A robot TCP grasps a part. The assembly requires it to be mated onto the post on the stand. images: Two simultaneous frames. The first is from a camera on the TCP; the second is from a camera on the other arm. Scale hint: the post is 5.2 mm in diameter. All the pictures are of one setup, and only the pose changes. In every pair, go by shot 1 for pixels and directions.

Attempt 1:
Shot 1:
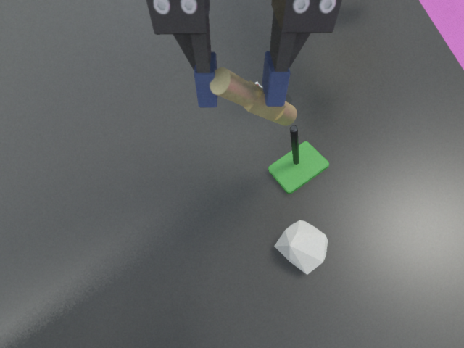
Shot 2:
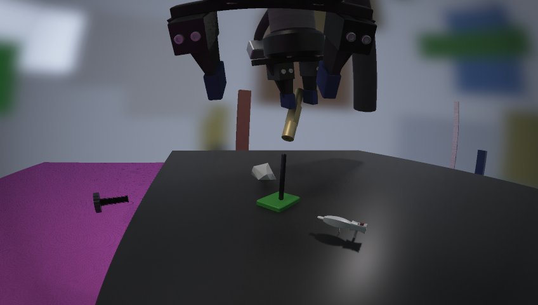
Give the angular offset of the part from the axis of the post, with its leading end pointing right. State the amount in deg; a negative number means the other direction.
+21.4
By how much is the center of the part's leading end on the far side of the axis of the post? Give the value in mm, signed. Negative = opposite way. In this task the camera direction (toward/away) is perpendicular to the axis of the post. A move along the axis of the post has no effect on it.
-1
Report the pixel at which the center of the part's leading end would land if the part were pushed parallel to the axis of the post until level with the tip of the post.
[288, 129]
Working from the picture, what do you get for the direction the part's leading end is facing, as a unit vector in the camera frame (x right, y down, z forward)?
[0.58, 0.00, 0.81]

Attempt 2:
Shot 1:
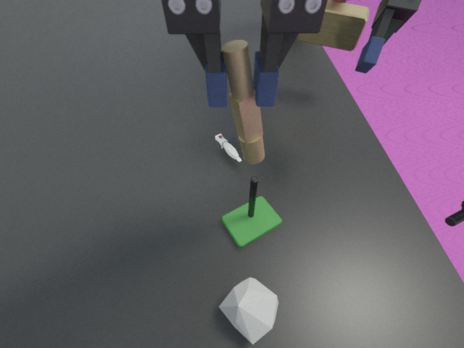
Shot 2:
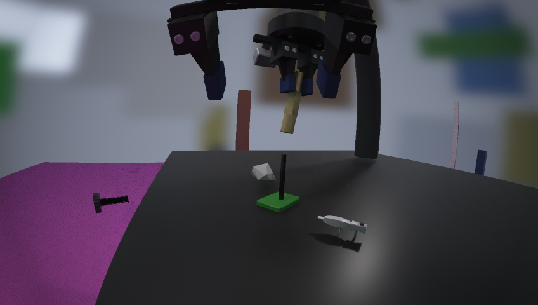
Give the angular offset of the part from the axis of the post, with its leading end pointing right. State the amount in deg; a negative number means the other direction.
+10.2
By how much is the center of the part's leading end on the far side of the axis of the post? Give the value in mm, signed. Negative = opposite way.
0
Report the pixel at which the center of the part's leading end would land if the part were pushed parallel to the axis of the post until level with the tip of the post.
[252, 178]
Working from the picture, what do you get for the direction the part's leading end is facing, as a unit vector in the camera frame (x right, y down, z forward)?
[0.18, 0.61, 0.77]

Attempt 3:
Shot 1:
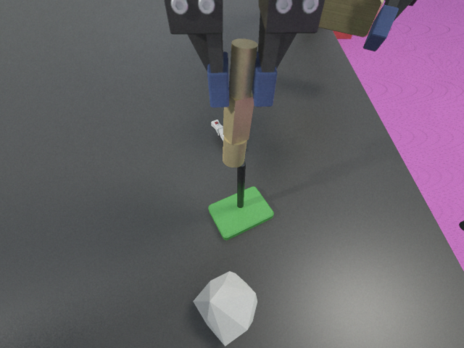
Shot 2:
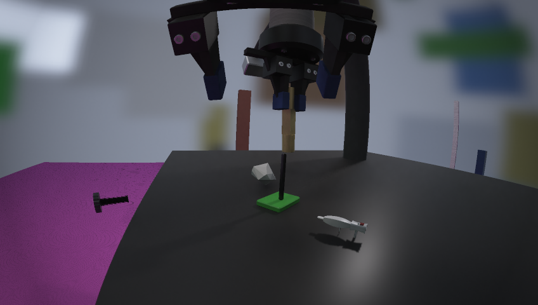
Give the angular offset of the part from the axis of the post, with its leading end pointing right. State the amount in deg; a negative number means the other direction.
-4.3
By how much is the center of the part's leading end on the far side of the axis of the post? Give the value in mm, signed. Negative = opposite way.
0
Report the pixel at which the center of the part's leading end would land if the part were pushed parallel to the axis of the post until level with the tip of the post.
[233, 162]
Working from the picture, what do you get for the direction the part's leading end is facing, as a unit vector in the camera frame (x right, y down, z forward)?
[-0.08, 0.67, 0.74]

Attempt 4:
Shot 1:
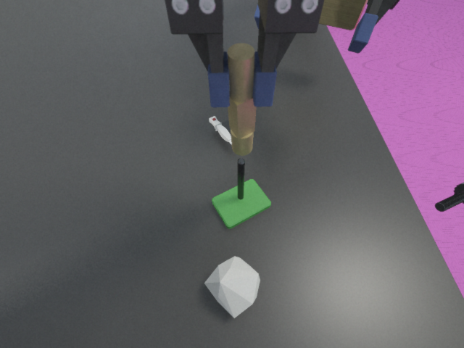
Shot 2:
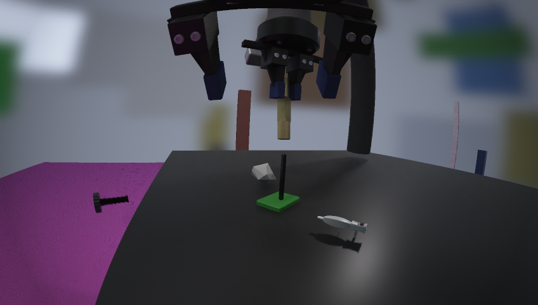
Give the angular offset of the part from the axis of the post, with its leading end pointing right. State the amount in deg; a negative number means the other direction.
+1.1
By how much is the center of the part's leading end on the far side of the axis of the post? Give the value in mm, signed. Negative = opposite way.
-1
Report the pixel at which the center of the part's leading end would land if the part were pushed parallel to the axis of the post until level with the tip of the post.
[241, 161]
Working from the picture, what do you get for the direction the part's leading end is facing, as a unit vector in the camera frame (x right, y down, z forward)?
[0.03, 0.46, 0.89]

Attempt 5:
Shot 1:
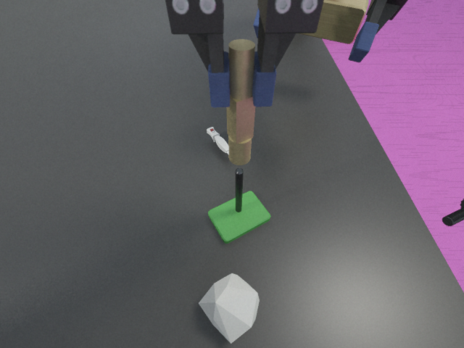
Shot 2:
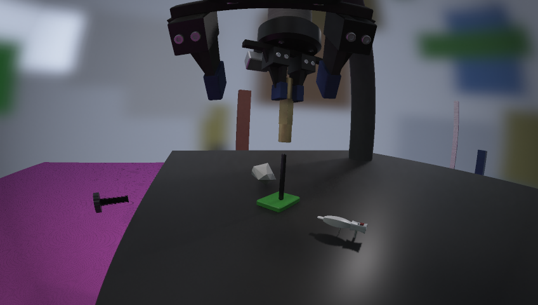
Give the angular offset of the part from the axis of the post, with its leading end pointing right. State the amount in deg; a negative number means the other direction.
0.0
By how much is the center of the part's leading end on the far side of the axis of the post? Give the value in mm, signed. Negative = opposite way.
0
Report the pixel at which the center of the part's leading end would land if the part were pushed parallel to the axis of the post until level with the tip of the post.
[239, 170]
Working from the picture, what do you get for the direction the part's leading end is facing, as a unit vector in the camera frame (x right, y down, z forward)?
[0.00, 0.63, 0.78]

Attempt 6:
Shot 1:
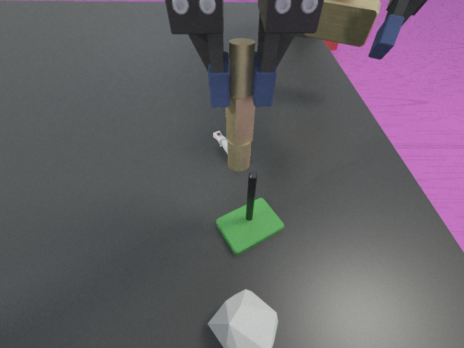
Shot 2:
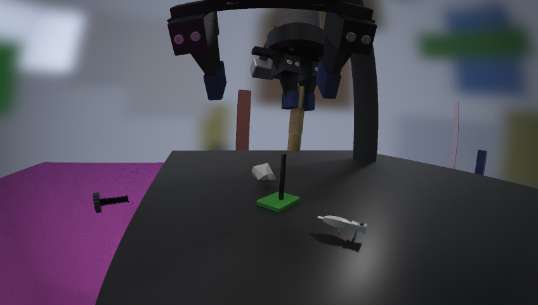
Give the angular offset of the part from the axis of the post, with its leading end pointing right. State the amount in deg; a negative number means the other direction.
-0.1
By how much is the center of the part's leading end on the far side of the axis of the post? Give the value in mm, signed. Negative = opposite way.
+4
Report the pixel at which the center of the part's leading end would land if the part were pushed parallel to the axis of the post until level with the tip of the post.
[238, 168]
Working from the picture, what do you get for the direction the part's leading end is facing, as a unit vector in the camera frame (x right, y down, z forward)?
[-0.02, 0.73, 0.68]
